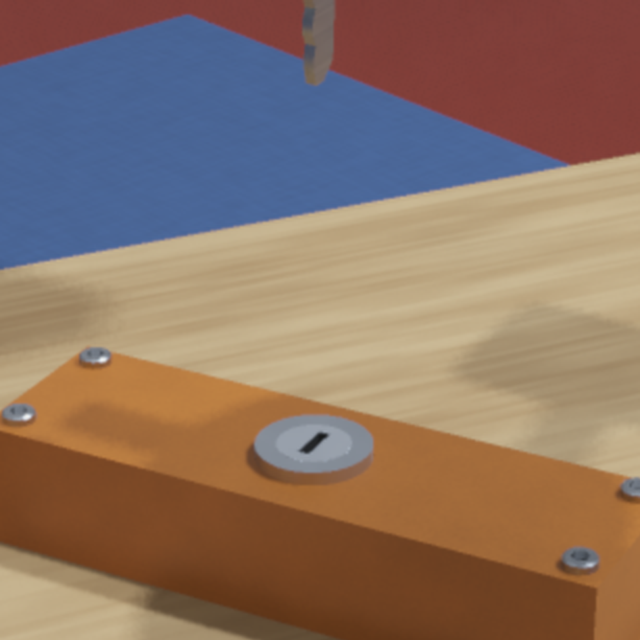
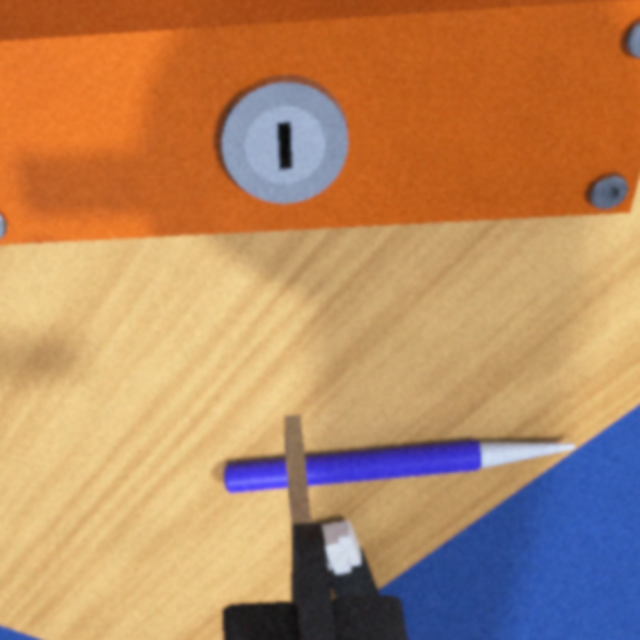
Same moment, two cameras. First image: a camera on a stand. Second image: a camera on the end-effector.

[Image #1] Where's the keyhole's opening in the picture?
(314, 443)

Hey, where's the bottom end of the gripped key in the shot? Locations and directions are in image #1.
(314, 82)

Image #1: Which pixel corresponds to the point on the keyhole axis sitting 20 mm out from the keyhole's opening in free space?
(312, 348)

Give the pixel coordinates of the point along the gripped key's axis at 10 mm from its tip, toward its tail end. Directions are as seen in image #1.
(316, 26)

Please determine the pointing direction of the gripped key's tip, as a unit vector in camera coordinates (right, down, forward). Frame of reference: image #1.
[-0.03, 0.80, 0.60]

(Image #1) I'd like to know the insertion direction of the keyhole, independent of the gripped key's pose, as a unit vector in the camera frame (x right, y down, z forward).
[0.01, 0.83, 0.55]

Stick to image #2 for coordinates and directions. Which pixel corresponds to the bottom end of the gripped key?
(291, 421)

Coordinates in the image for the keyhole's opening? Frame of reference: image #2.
(284, 146)

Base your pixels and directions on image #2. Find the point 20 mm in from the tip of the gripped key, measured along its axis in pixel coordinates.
(301, 540)

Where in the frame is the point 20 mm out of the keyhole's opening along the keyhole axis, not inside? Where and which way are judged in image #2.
(285, 209)

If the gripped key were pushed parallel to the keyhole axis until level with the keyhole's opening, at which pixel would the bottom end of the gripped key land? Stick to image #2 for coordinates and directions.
(288, 142)

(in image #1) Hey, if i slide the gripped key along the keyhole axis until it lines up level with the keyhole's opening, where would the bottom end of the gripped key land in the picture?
(319, 442)

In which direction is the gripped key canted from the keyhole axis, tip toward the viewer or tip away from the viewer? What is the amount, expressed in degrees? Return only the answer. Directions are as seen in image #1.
3 degrees away

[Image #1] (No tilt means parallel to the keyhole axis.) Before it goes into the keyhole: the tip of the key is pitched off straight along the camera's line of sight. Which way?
Away from the lens

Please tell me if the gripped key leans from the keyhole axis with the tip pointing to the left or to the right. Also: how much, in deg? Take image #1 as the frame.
2 degrees left

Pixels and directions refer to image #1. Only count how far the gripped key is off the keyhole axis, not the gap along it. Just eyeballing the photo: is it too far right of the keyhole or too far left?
It's too far right.

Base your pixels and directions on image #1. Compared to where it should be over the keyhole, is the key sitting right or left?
right
